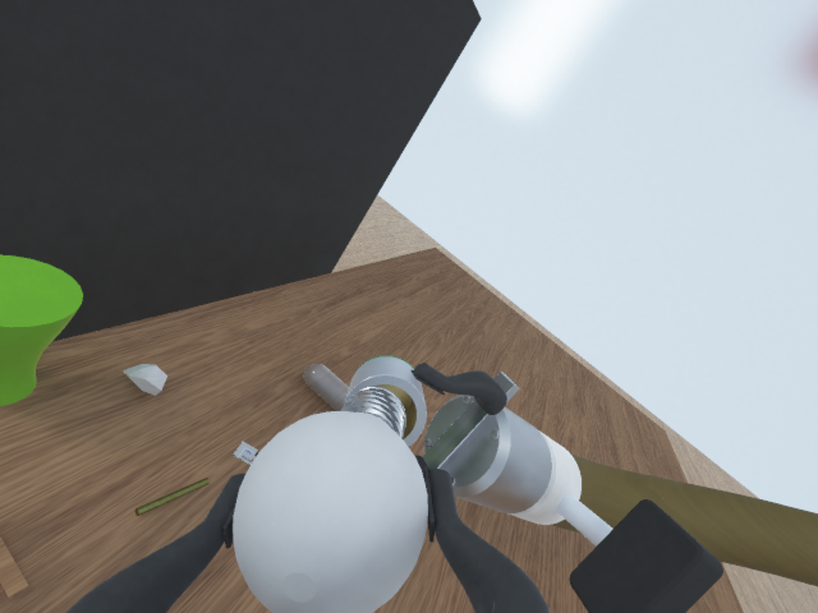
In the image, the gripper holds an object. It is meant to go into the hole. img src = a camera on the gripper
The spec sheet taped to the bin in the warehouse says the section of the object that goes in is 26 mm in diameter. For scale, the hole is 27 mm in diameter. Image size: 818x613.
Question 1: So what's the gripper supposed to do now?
Tilt the object's tail end 8° right, pivoting on its leading end. Move the object 3.7 mm right and 1.7 mm away from the camera. Then guide it straight in.
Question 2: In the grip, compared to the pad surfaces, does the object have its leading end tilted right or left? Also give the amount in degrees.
8° right
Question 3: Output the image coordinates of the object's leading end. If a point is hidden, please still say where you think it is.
(375, 415)
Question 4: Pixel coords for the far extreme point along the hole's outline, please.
(382, 445)
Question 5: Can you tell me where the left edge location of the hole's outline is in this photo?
(352, 413)
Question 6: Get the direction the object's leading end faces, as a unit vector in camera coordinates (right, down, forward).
[0.11, -0.16, 0.98]
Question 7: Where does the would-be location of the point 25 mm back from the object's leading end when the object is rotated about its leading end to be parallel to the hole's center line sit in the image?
(372, 446)
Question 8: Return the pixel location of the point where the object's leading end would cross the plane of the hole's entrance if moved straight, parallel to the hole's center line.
(376, 410)
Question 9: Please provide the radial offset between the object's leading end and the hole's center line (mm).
4.1
